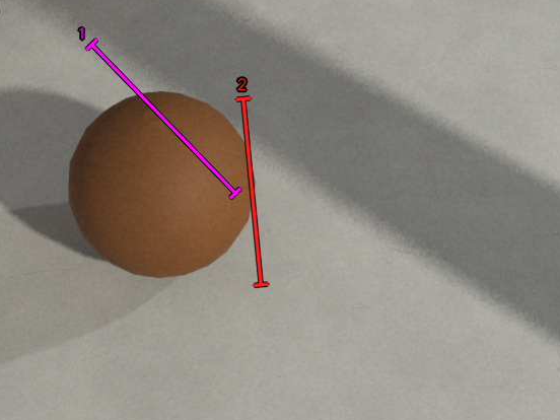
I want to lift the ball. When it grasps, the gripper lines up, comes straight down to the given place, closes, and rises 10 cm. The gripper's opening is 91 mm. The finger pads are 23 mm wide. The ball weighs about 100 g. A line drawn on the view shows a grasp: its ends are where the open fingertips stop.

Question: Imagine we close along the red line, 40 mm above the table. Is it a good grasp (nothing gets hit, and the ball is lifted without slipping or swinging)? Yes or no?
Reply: No
